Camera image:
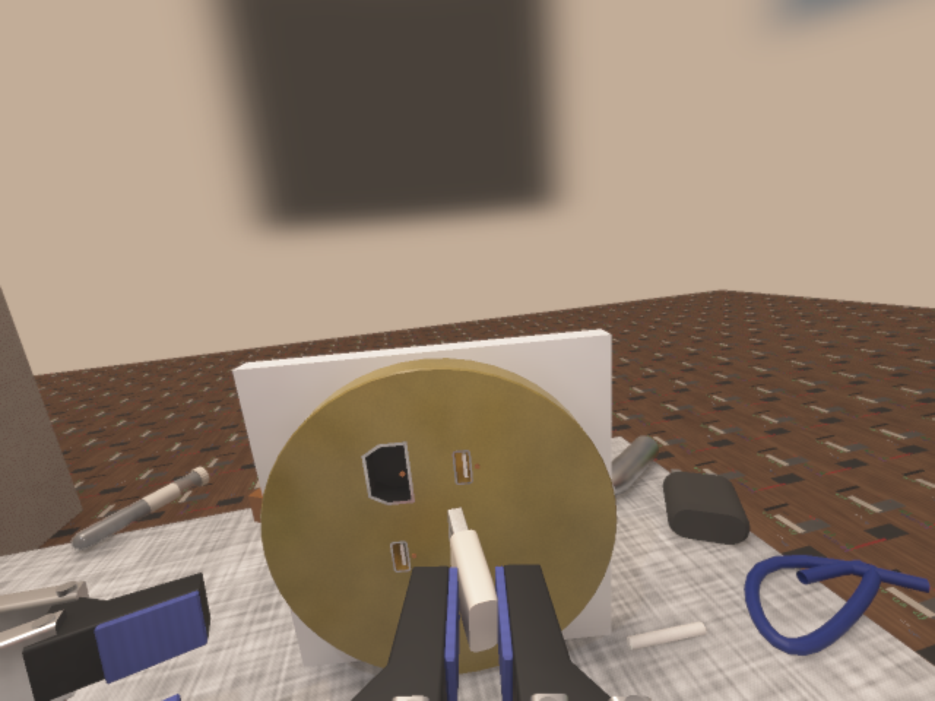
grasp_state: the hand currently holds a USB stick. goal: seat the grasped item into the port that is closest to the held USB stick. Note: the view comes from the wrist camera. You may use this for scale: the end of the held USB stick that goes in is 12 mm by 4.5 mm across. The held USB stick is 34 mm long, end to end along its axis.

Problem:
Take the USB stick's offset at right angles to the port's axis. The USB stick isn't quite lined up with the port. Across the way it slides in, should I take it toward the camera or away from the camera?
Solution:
toward
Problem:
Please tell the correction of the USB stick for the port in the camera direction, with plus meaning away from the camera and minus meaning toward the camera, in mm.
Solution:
-4.9 mm
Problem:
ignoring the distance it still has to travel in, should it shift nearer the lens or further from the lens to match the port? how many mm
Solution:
nearer the lens, 4.9 mm
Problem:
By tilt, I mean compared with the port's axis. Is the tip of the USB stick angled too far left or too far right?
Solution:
Too far left
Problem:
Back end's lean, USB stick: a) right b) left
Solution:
a
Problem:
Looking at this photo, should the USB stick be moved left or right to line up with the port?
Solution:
It should be moved right.
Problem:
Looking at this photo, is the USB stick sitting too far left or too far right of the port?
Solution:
It's sitting too far left.
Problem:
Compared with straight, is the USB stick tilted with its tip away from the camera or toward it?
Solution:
It's tilted with its tip toward the camera.
